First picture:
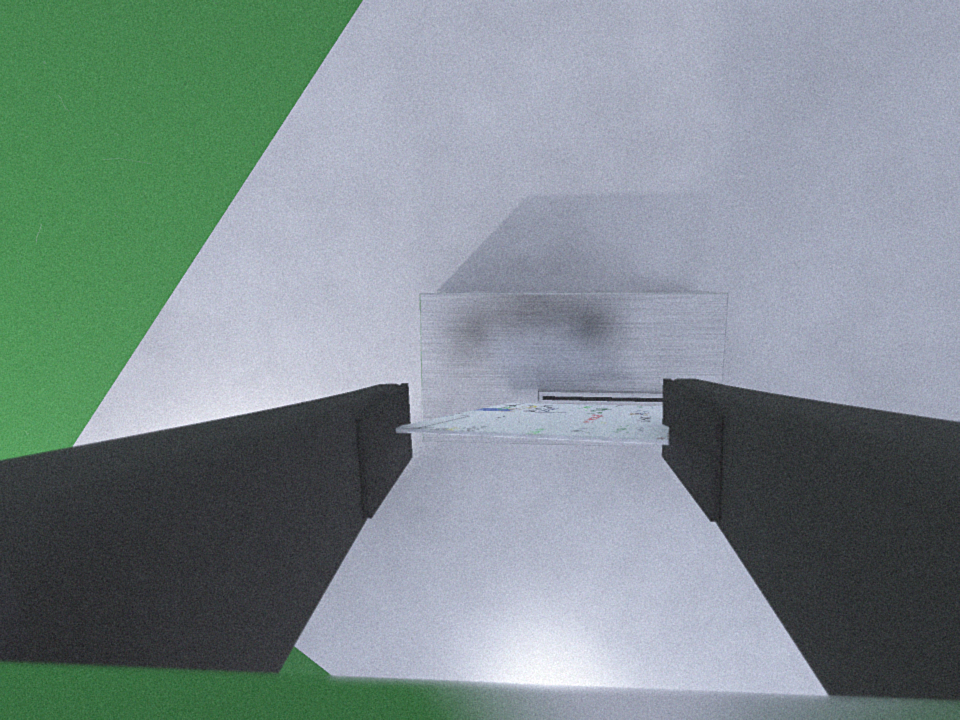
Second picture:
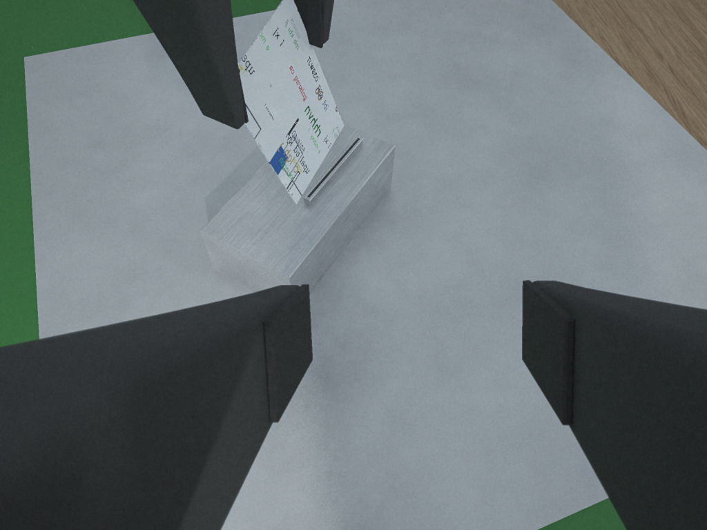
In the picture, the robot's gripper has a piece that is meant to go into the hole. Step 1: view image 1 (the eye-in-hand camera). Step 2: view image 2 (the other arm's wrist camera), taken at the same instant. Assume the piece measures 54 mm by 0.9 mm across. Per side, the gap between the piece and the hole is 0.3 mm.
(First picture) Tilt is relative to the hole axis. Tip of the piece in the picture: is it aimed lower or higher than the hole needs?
lower
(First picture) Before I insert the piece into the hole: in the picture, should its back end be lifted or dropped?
Dropped
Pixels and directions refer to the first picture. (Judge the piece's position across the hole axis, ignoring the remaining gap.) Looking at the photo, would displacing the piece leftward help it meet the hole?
No
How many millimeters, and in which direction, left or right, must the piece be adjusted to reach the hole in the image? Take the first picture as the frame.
13 mm, right
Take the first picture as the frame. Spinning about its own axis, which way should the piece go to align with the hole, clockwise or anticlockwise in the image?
It should go clockwise.
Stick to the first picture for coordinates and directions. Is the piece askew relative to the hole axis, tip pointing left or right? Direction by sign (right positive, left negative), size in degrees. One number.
14
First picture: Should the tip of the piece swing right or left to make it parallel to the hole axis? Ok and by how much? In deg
left, 14°
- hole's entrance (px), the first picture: (618, 399)
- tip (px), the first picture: (584, 405)
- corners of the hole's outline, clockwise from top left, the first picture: (544, 396), (693, 398), (693, 402), (544, 400)
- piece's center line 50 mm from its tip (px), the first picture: (555, 418)
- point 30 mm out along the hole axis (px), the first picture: (633, 420)
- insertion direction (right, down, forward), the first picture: [0.10, -0.15, 0.98]
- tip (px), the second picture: (320, 163)
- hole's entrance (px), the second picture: (334, 166)
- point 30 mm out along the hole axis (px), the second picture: (333, 126)
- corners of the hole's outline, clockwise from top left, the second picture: (357, 138), (359, 139), (310, 196), (307, 195)
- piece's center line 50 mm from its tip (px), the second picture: (287, 99)
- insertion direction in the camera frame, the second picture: [-0.02, 0.56, 0.83]
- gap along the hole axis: 13 mm
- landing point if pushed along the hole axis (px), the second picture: (321, 180)
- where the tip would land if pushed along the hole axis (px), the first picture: (581, 397)
